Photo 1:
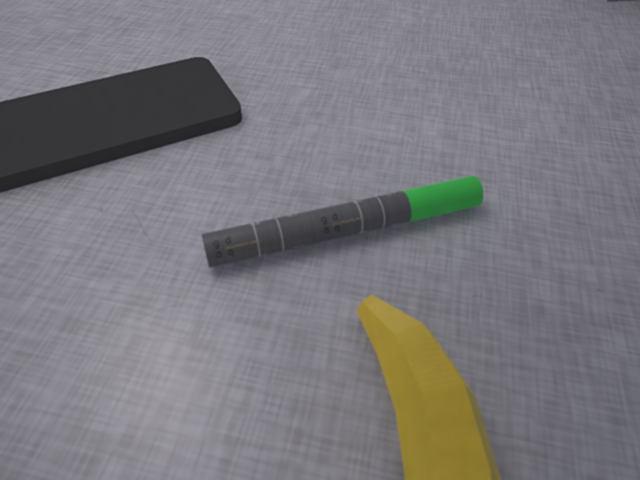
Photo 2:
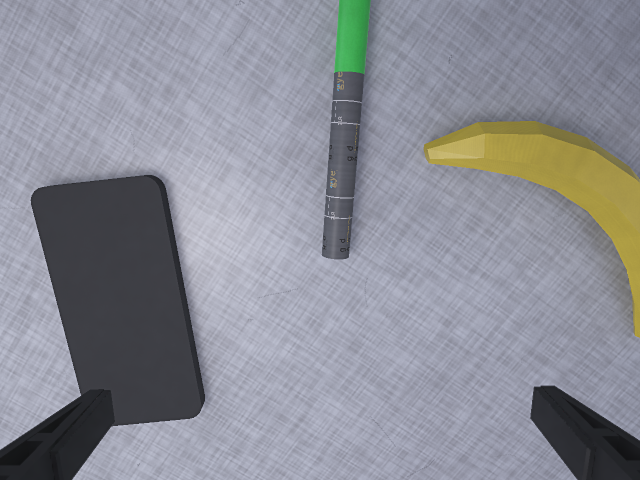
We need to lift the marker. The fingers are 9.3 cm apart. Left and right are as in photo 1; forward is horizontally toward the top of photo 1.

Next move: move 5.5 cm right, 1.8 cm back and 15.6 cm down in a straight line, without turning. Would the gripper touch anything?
Yes.
